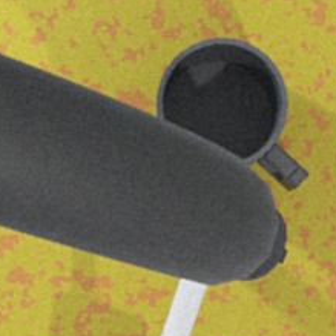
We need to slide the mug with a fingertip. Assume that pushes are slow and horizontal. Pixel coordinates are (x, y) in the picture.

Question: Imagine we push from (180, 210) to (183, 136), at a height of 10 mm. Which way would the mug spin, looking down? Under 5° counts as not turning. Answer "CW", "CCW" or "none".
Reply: CW
